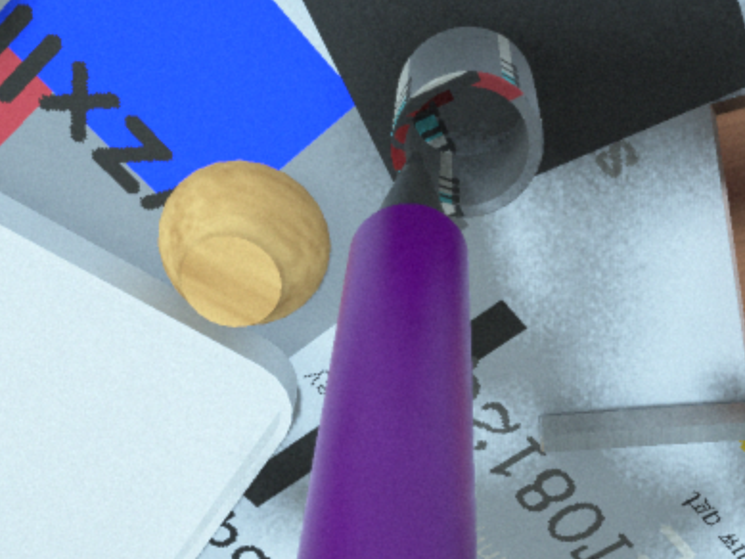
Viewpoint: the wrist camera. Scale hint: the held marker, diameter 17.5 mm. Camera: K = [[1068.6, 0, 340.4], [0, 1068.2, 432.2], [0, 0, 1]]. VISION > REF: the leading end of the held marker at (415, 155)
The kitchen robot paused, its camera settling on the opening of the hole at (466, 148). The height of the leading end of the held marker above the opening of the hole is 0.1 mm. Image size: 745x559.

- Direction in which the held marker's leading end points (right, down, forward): [0.08, -0.59, 0.80]
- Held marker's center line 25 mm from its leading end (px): (411, 215)
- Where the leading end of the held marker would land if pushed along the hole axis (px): (415, 155)
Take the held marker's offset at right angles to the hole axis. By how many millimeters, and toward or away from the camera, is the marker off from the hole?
1.2 mm away from the camera.
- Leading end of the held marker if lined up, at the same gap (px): (466, 148)
